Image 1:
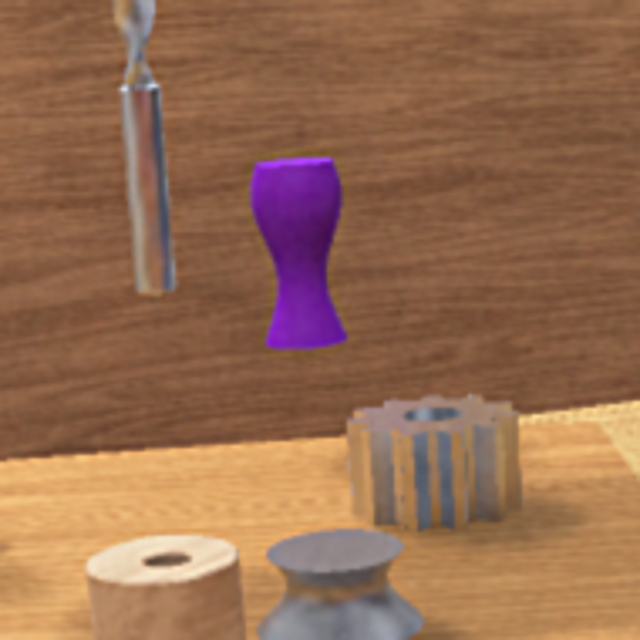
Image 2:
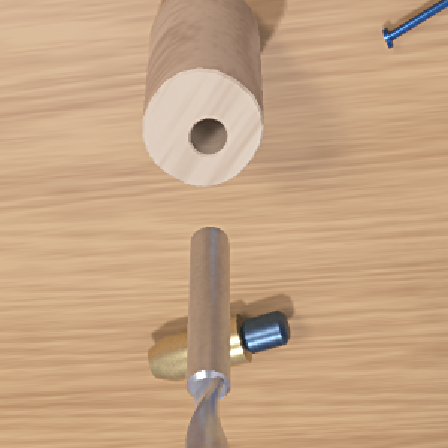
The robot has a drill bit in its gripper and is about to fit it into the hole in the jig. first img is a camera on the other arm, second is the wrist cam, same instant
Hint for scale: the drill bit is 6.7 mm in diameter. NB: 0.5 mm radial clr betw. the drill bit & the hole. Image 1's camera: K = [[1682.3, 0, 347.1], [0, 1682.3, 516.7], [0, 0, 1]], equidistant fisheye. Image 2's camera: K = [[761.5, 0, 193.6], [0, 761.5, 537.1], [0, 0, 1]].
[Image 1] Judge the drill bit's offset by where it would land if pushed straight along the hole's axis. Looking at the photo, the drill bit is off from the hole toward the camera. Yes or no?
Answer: No

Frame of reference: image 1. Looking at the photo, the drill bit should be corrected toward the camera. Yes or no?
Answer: Yes

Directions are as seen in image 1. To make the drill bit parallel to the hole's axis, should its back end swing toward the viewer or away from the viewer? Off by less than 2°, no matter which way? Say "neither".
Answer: neither

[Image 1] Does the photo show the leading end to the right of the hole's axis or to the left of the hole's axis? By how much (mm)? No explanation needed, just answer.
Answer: right, 2.1 mm

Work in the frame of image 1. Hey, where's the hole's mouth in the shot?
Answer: [167, 559]

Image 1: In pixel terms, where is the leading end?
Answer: [156, 292]

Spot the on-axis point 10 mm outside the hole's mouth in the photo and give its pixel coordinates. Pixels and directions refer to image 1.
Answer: [161, 499]

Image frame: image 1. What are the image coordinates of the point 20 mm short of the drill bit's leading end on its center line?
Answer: [145, 167]

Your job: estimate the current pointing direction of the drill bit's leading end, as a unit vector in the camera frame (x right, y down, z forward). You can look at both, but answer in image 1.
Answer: [0.06, 0.96, 0.28]

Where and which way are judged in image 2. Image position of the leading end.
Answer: [209, 241]

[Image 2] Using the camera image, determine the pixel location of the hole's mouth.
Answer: [208, 138]

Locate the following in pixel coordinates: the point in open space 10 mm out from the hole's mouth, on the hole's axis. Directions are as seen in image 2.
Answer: [208, 167]

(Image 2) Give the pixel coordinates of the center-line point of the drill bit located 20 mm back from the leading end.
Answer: [209, 325]

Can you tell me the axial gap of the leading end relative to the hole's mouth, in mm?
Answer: 42.1 mm

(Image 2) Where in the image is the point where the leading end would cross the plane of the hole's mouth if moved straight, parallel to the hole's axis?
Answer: [211, 99]

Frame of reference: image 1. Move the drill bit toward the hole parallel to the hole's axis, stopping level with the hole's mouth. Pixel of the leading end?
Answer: [179, 544]

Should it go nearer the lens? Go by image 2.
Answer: No

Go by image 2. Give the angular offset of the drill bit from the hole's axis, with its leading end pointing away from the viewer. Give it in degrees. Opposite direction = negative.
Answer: 0

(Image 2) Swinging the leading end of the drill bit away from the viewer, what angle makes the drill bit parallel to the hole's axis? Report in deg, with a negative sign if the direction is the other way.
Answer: 0
